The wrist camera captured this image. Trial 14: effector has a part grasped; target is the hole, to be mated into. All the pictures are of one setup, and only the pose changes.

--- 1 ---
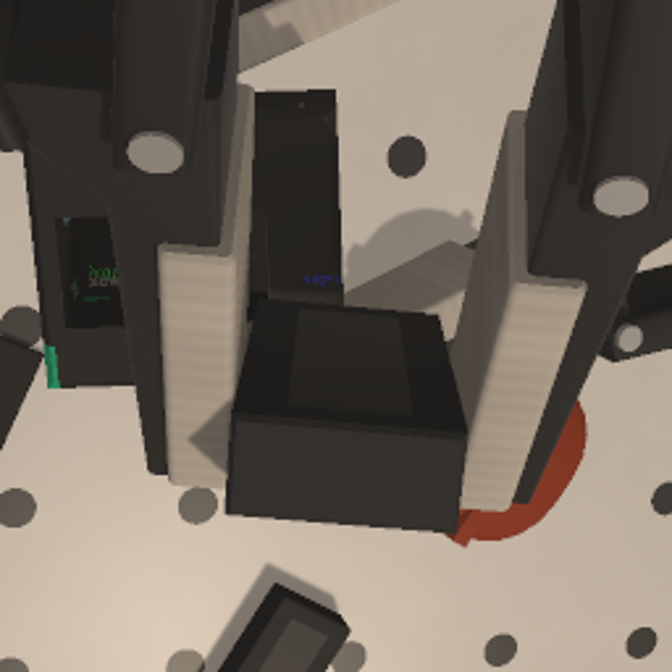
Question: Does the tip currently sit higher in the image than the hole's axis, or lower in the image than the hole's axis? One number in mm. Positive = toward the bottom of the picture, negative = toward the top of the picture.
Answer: 8.4
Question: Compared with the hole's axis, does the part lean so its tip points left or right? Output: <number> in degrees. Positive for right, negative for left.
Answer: 1
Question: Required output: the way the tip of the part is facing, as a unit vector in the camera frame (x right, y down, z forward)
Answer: [-0.02, -0.32, 0.95]

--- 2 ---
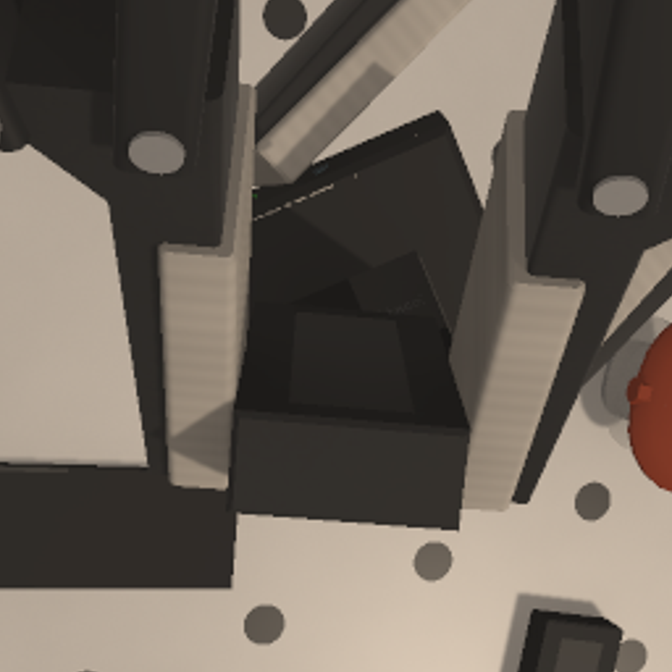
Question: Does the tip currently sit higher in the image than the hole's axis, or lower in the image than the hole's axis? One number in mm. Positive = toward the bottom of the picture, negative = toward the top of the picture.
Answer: -0.1
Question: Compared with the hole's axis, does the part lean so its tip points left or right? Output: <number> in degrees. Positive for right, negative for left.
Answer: 0
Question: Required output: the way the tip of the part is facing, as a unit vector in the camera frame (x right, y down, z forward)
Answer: [-0.03, -0.30, 0.95]

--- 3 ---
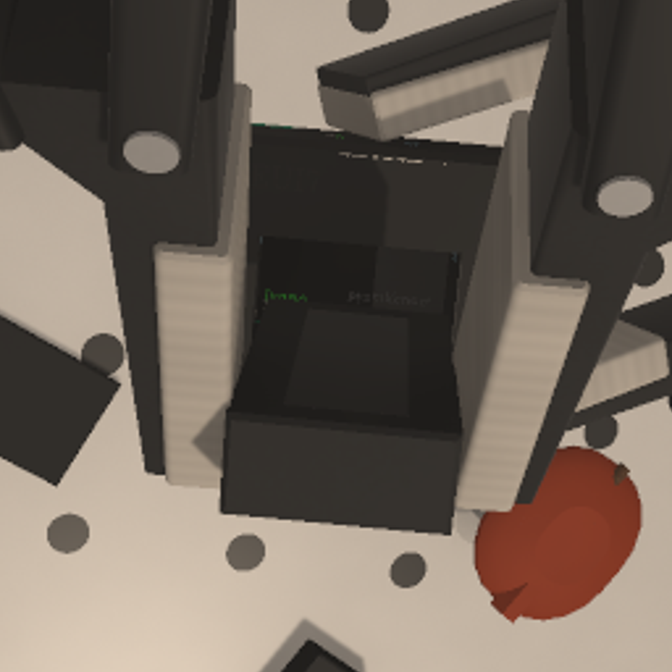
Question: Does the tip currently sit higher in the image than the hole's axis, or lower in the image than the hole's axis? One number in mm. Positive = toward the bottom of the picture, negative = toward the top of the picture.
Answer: 3.9
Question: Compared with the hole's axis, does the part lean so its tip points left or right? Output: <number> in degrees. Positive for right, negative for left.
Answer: 3
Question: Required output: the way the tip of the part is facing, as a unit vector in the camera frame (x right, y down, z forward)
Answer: [0.02, -0.32, 0.95]

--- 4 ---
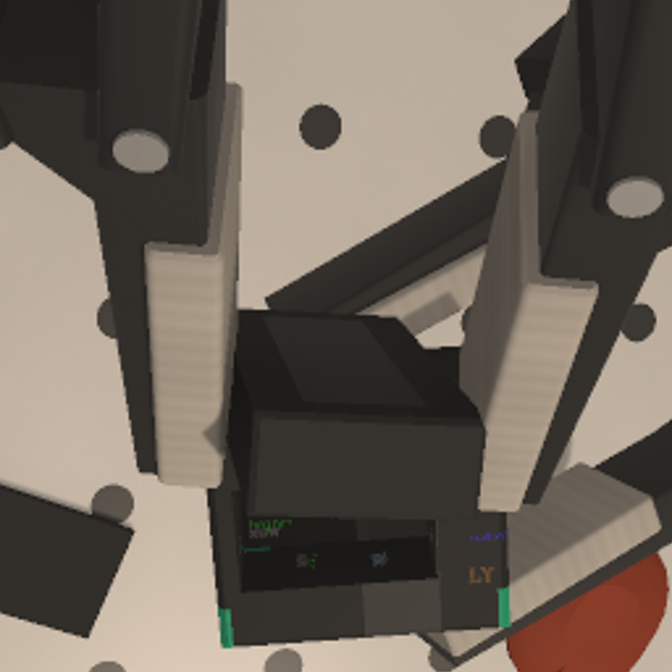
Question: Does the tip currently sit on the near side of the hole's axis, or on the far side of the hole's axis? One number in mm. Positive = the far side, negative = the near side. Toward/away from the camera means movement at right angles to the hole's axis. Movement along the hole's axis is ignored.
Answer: -29.5
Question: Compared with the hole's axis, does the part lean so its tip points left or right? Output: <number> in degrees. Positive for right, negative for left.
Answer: -7
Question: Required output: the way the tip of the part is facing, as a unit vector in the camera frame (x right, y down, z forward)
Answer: [-0.17, -0.29, 0.94]

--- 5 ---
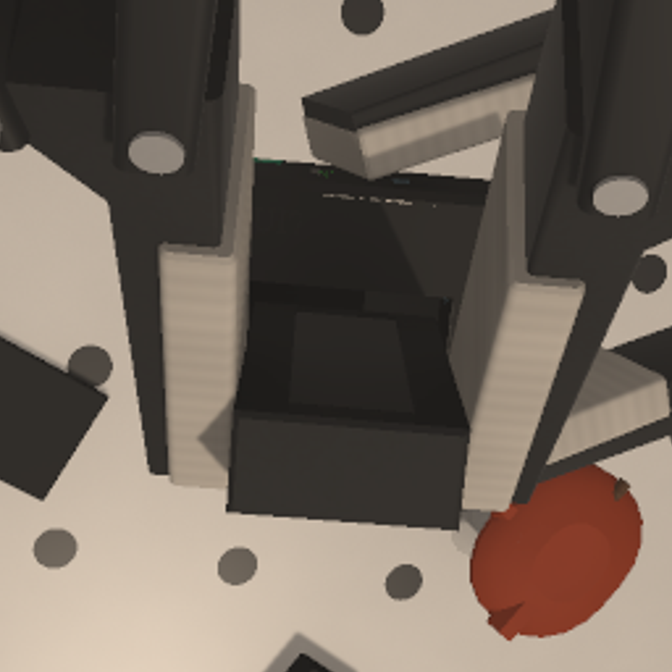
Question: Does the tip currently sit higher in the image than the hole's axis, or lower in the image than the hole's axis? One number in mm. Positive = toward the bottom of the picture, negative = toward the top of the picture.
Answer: 0.0
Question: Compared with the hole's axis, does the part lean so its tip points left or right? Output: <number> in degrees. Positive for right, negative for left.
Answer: 0
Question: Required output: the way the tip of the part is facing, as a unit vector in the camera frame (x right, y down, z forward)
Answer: [-0.03, -0.30, 0.95]
